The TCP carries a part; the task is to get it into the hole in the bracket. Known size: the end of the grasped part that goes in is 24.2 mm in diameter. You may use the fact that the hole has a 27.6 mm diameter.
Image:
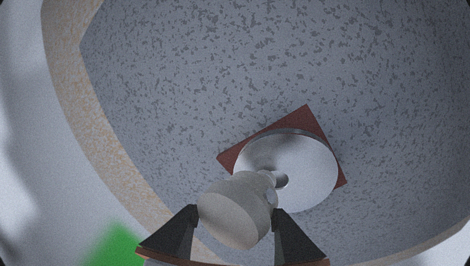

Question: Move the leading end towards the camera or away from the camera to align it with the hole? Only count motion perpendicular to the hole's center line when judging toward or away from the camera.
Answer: Away

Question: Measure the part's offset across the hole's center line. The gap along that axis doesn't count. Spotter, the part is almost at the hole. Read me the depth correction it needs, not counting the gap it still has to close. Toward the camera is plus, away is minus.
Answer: -5.2 mm

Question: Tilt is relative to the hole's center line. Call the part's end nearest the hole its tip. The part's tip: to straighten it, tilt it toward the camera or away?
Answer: Toward, by 12.0°.

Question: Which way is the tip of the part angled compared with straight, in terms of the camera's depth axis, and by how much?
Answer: Away from the camera, 12.0°

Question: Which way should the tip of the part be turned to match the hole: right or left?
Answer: Left
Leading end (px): (265,179)
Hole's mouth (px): (275,180)
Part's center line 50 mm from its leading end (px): (240,207)
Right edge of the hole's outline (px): (288,181)
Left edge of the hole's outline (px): (263,179)
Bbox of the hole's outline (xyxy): [263, 171, 288, 189]
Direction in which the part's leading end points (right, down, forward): [0.54, -0.21, 0.81]
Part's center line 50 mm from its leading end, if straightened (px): (258,219)
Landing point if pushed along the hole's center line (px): (266,176)
